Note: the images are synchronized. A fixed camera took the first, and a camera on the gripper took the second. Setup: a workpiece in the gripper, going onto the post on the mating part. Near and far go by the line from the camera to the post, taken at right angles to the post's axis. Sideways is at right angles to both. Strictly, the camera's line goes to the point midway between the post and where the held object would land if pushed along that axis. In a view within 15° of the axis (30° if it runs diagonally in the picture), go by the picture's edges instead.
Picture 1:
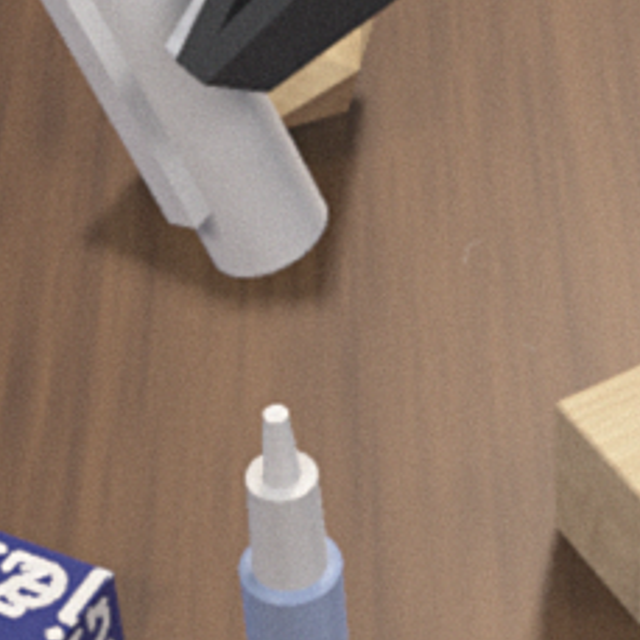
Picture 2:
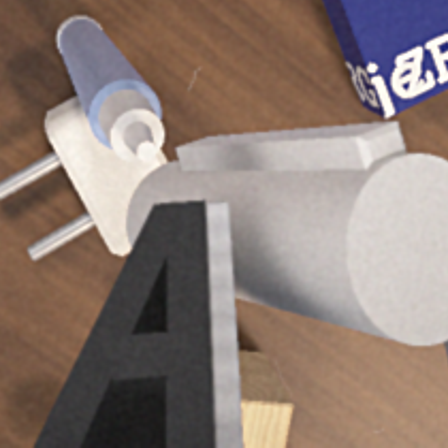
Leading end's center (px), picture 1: [270, 234]
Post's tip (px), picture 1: [275, 414]
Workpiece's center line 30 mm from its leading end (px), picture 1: [153, 19]
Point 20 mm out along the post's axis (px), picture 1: [262, 280]
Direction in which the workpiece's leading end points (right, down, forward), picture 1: [0.34, 0.75, 0.57]
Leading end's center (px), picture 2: [179, 219]
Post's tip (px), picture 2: [146, 151]
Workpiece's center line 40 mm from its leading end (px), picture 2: [373, 241]
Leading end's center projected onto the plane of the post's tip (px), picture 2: [147, 163]
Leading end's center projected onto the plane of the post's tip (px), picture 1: [286, 405]
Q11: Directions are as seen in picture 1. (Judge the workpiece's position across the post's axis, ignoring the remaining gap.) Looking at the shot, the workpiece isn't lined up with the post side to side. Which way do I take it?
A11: Left
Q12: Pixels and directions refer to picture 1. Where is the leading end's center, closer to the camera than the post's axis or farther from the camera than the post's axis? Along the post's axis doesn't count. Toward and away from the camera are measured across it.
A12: Farther
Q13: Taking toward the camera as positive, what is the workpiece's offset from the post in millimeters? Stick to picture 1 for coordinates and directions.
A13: -1 mm
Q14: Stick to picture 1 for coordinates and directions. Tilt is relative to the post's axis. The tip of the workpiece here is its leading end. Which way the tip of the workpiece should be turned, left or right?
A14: It should be turned to the left.
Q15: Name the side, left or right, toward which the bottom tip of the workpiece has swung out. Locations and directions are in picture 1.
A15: right
